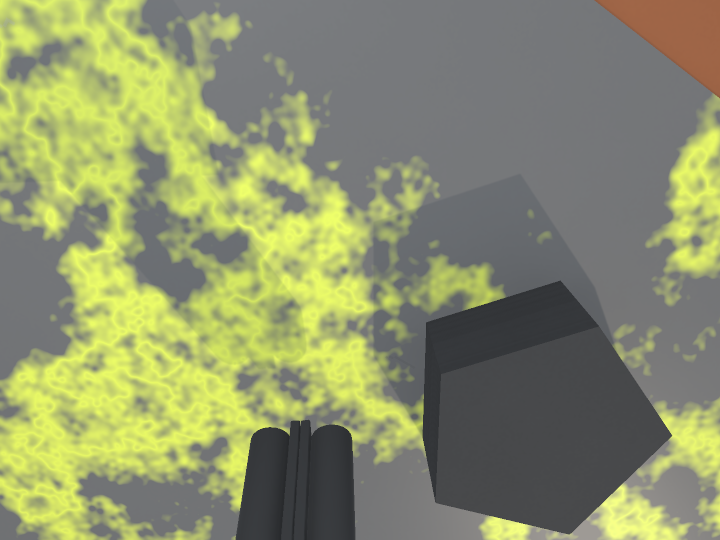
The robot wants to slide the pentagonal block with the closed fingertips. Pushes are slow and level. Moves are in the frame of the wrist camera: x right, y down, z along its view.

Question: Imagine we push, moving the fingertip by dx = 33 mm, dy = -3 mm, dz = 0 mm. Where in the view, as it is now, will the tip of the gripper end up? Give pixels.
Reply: (483, 427)

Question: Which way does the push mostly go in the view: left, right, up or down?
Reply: right

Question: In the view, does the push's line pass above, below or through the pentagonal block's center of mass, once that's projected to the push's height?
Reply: Through it

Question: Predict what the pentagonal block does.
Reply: It slides along with almost no turn.
